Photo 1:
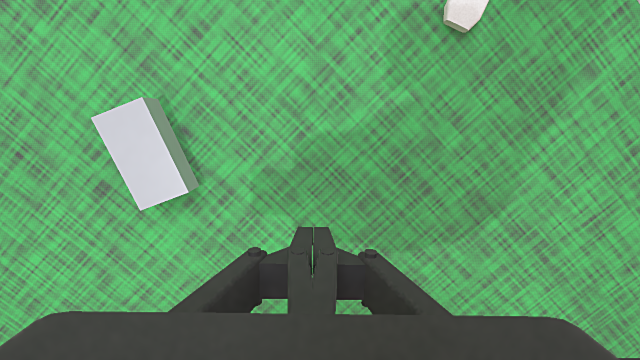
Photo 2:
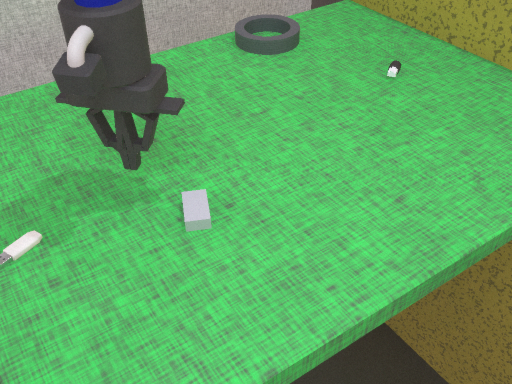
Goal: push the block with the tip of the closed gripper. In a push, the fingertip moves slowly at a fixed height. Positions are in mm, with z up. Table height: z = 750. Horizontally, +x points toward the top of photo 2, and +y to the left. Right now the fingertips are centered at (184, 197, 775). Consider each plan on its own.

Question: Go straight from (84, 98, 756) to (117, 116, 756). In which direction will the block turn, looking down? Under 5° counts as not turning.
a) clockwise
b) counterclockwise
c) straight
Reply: c

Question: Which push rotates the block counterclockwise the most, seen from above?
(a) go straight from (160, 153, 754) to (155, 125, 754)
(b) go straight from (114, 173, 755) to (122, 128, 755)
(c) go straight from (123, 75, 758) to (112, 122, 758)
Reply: (b)

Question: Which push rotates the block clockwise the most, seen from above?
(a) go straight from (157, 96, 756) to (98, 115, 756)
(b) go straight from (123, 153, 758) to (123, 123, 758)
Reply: (a)

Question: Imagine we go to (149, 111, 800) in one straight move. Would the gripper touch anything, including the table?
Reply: No.

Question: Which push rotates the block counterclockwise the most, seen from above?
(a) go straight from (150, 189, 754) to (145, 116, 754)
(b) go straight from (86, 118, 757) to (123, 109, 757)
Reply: (b)

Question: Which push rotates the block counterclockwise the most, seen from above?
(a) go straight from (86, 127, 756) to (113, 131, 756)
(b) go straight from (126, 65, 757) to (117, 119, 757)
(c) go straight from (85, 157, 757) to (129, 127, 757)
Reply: (c)

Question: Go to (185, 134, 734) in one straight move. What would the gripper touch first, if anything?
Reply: The table

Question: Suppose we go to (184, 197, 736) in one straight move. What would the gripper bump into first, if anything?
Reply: The table
